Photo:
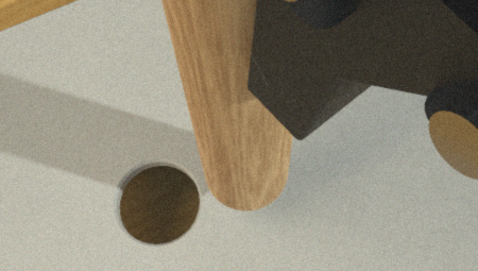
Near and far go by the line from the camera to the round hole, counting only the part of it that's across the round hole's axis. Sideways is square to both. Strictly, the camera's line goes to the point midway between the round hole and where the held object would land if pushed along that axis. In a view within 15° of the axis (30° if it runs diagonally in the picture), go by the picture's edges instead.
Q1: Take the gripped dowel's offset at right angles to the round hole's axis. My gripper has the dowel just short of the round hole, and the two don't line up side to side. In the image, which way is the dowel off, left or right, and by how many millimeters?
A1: Right, 16 mm
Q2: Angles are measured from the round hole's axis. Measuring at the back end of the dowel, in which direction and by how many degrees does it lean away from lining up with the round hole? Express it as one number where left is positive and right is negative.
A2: -4°
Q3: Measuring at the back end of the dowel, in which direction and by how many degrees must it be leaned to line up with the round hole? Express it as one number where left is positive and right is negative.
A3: +4°
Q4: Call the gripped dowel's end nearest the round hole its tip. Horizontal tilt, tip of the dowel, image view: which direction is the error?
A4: Left
